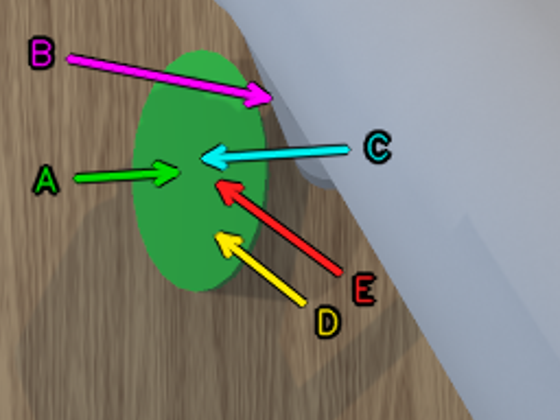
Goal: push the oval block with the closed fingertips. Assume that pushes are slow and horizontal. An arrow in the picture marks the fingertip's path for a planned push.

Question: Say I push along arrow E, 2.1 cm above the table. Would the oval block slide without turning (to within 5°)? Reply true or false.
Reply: true
